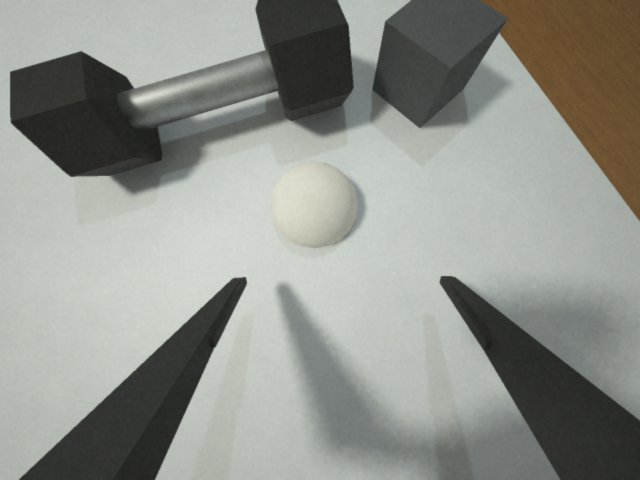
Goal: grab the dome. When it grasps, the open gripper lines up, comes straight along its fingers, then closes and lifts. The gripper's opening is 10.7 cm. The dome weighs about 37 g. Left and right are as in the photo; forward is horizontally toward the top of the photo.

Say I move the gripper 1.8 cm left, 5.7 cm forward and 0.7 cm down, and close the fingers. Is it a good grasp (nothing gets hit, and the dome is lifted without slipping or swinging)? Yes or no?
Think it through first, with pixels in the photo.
Open fingertips: (229, 193) and (395, 189)
Their height above the table: 2.1 cm
Way in: clear.
The fingers overlap it by 1.3 cm from their tips.
They meet a corner or a slope.
That's too steep for friction to hold.
Answer: No

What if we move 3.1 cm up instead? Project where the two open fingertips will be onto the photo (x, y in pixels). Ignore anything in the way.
(223, 275) and (470, 273)

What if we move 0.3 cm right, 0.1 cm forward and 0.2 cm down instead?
(252, 278) and (443, 277)

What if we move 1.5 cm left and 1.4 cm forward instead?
(222, 256) and (408, 254)

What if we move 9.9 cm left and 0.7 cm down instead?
(91, 281) and (263, 280)
